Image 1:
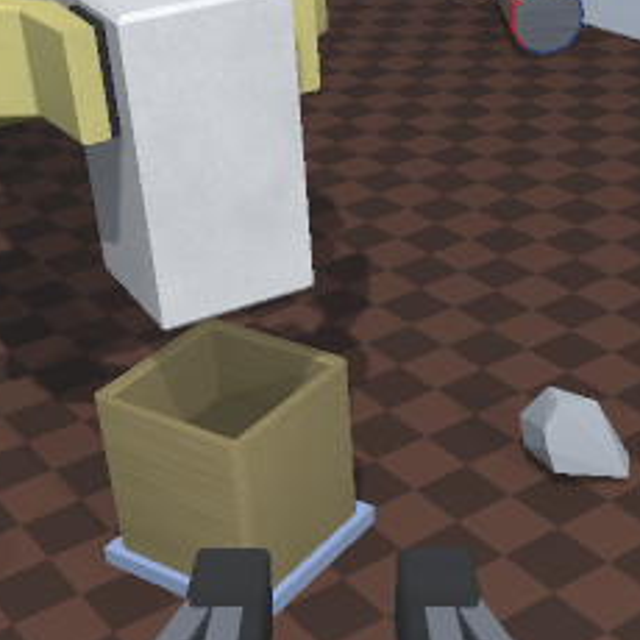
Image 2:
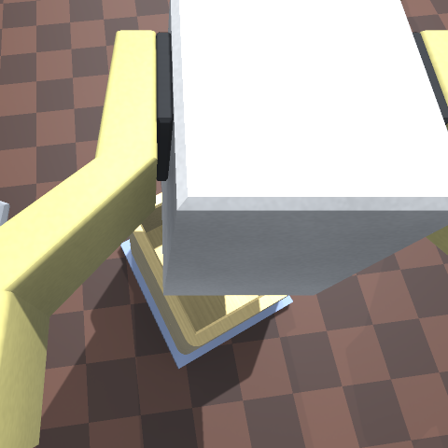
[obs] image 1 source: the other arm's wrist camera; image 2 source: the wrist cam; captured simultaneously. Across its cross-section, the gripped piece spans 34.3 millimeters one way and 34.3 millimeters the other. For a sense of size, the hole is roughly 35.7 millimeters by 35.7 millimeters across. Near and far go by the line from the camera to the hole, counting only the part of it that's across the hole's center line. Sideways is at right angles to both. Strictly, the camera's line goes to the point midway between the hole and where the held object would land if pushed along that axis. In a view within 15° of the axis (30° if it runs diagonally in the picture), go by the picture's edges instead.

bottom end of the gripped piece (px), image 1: (207, 280)
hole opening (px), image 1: (221, 378)
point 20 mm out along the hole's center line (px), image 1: (211, 300)
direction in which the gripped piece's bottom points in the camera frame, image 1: [0.06, 0.82, 0.58]
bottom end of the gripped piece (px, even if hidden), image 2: (230, 223)
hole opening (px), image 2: (218, 242)
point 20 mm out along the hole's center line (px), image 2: (228, 222)
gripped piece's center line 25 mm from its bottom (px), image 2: (249, 186)
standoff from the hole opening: 0.0242 m
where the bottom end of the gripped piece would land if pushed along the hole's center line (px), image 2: (218, 247)
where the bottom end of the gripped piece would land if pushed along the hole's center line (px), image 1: (220, 375)
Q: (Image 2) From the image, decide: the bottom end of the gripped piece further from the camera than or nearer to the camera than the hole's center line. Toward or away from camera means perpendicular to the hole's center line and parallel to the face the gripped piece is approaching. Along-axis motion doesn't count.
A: nearer
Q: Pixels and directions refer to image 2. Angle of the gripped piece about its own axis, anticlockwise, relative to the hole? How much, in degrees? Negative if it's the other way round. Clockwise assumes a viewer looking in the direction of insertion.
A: -27
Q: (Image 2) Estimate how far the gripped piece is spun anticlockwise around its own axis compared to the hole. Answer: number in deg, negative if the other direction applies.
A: -27
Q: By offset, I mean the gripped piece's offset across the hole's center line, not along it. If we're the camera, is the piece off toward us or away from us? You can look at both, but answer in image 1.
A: away from us
